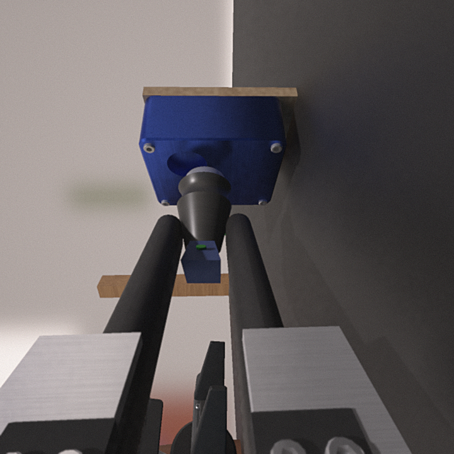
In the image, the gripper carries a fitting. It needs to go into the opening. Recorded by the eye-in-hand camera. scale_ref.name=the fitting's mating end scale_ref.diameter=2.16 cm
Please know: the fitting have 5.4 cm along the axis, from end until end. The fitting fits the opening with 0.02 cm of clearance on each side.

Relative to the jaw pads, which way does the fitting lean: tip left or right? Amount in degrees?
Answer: Right, 1 deg
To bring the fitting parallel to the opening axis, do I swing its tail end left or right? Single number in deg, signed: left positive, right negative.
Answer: -1
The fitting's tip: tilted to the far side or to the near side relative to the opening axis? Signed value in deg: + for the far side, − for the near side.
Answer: 2
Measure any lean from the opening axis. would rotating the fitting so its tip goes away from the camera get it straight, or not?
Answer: no
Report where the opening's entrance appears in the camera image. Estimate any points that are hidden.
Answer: (187, 164)
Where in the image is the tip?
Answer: (205, 179)
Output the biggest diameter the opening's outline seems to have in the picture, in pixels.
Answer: 40 px
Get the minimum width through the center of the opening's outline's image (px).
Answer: 26 px
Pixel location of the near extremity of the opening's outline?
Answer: (186, 151)
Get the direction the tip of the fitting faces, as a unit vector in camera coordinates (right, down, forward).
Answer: [-0.01, -0.87, 0.49]
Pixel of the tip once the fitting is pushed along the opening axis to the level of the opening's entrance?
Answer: (205, 167)
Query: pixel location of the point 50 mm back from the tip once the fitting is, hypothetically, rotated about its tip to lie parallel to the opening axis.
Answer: (204, 266)
